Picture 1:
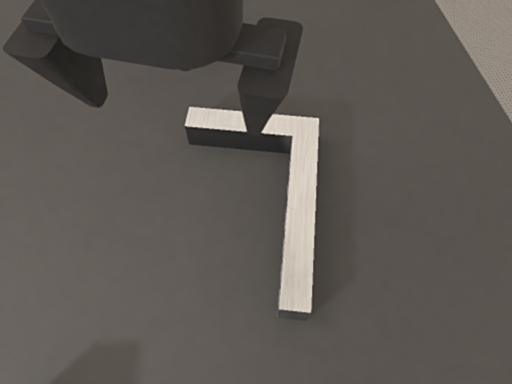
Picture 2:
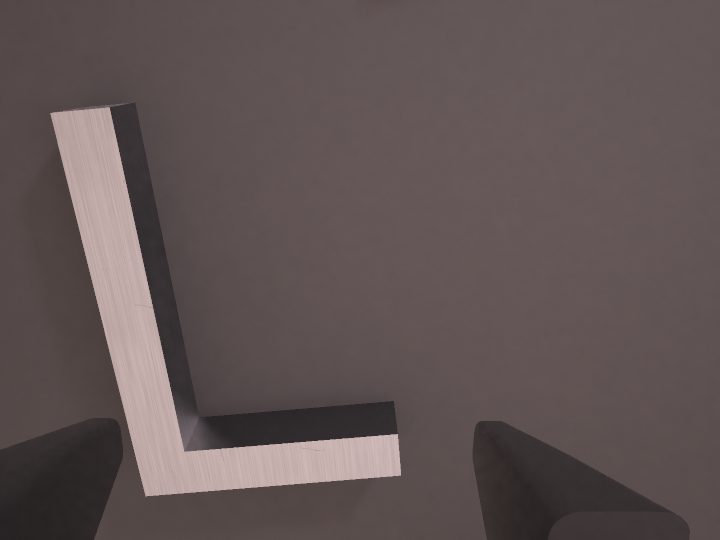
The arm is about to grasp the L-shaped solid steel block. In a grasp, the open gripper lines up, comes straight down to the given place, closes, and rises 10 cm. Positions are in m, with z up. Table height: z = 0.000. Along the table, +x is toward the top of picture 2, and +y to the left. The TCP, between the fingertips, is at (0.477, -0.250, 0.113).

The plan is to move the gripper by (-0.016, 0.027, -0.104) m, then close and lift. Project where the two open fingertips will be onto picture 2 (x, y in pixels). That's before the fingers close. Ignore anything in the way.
(154, 309) and (343, 311)

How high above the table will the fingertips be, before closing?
0.009 m

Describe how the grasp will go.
A finger hits the L-shaped solid steel block on the way in.
